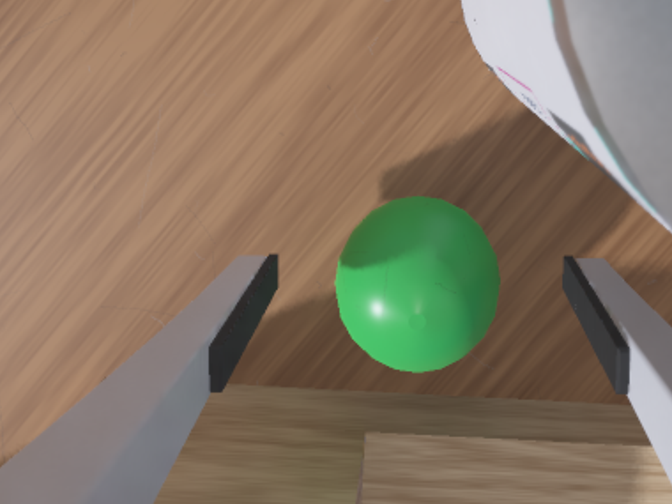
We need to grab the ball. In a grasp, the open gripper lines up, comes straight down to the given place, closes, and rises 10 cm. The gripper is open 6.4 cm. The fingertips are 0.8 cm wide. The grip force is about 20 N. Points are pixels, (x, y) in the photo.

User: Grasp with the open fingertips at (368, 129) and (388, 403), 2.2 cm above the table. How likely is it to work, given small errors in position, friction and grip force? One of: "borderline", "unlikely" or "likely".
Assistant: borderline
